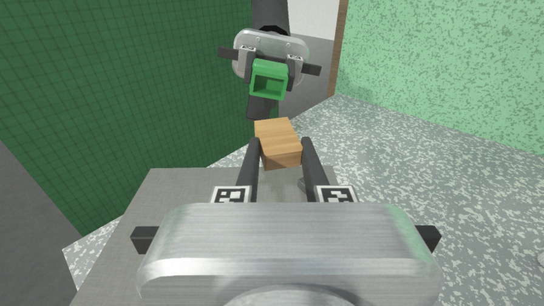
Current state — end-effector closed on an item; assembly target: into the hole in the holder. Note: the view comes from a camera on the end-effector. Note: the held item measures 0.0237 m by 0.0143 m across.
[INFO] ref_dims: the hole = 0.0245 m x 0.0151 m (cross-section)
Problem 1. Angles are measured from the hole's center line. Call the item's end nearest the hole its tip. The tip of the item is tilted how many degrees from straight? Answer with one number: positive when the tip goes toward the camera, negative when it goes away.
+7°

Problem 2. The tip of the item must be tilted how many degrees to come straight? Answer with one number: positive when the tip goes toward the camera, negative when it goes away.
-7°

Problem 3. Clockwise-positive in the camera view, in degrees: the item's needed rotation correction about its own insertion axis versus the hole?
11°

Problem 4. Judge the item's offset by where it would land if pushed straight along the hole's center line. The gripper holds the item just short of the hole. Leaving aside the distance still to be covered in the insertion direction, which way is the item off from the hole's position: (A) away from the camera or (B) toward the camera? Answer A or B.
A

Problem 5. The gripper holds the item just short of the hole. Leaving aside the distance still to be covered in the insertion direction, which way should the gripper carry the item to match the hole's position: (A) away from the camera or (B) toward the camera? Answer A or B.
B

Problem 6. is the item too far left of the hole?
no

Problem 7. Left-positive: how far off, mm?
-3.0 mm

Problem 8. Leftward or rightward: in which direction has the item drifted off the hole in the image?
Rightward

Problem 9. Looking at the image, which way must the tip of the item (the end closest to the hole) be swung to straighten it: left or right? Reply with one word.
right

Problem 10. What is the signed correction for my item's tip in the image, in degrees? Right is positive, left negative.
13°

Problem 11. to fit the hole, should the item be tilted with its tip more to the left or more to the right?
right
